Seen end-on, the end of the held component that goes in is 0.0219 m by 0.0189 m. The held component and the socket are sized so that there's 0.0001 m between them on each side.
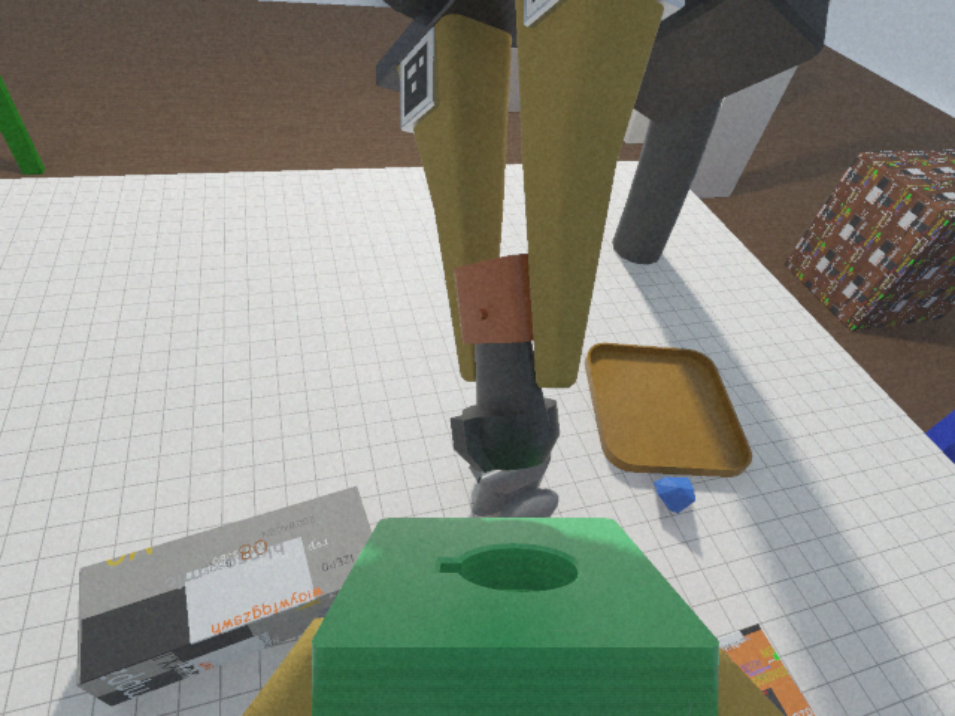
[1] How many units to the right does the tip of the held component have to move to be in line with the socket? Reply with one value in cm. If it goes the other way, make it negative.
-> 0.05

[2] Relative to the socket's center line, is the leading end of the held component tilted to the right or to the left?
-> Right

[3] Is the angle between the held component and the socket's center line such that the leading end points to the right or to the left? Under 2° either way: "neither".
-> Right

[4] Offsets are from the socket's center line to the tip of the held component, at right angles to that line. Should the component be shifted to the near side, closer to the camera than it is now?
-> Yes

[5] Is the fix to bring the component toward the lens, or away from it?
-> Toward the lens, 21.3 mm.

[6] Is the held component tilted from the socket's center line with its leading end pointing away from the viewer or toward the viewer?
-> Away

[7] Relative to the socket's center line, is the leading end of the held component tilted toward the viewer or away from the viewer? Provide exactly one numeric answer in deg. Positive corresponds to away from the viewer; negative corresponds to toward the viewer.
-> 5

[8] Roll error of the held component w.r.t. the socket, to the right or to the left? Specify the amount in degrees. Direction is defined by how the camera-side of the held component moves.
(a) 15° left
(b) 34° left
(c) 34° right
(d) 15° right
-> c

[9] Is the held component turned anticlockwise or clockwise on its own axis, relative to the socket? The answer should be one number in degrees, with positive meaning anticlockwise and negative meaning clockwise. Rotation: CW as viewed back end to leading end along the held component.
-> 34

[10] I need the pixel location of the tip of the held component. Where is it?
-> (515, 460)

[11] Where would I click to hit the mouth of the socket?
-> (517, 564)

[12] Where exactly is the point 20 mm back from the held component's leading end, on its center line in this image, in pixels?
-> (504, 361)

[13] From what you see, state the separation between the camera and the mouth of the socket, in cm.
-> 9.6 cm

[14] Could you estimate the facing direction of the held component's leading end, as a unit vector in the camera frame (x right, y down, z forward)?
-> [0.12, 0.99, 0.09]

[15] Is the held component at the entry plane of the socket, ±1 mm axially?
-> No

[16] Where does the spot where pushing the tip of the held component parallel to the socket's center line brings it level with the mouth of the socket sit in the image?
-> (515, 524)

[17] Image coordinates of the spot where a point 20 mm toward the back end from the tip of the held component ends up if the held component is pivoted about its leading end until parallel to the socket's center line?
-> (515, 360)
